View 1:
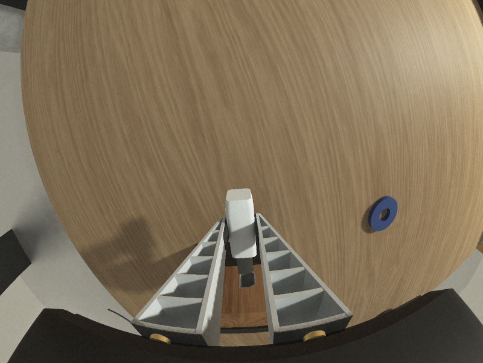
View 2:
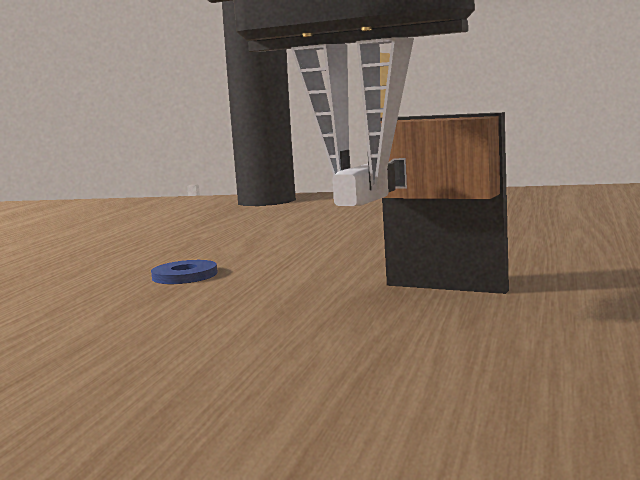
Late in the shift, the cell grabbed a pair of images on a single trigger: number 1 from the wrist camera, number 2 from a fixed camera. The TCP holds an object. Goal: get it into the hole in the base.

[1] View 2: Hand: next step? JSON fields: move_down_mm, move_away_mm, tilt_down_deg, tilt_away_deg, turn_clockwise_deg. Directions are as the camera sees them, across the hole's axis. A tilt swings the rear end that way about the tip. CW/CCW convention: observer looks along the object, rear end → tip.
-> {"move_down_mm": 0.0, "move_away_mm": 0.0, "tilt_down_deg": 0, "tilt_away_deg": 0, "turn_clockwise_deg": 0}
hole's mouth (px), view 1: x=247, y=278
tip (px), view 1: x=245, y=266
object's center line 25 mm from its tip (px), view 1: x=242, y=237
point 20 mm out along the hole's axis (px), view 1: x=245, y=259
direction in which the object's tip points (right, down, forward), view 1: [0.09, 0.95, 0.31]
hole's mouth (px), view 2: x=396, y=173
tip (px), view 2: x=387, y=176
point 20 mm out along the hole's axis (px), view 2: x=382, y=177
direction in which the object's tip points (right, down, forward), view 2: [0.49, -0.20, 0.85]
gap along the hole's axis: 13.6 mm
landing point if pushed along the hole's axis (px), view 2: x=396, y=173
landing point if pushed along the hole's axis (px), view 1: x=247, y=278
